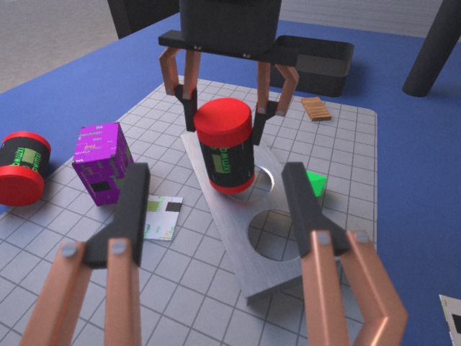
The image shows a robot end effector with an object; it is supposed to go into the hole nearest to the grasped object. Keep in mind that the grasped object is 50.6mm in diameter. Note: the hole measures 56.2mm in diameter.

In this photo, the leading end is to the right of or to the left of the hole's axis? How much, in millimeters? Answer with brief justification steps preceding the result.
Leading end at [231, 176], hole at [247, 181]
Gap along the axis ≈ 8.0 mm
Pushed straight in, it lands at [232, 181]
Its miss has a component of 15.2 px left
Scale that way ≈ 0.89 px/mm
Offset = 15.2 / 0.89 = 17.1 mm
Answer: 17.1 mm left
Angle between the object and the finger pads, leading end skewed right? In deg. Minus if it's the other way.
8
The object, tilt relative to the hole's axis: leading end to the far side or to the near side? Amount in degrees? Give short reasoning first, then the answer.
If it were straight, the object would be seen about 44° from end-on
It's seen about 40° from end-on
Its tail end leans 44 - 40 = 4° to the near side, so its leading end points to the far side
Answer: 4° to the far side
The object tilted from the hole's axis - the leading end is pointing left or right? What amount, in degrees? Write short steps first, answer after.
Leading end at [231, 176]
50 mm back along its center line: [226, 143]
If it were straight, that would be at [231, 140]
The difference has a component of 4.7 px left
At about 1.04 px/mm, that's 4.7 / 1.04 = 4.5 mm
Its tail end leans asin(4.5 / 50) = 5° that way, so its leading end points right
Answer: 5° right
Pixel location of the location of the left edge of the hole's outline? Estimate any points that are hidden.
[222, 180]
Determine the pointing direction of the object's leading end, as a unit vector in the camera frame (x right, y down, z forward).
[0.10, 0.65, 0.75]
